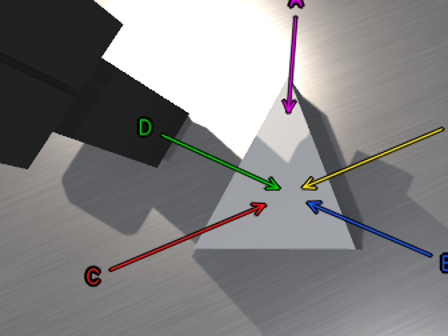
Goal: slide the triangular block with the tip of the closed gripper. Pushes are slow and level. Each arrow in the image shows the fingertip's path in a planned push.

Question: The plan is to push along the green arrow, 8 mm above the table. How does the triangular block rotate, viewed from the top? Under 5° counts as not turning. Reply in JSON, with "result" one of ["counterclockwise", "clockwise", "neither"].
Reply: {"result": "neither"}
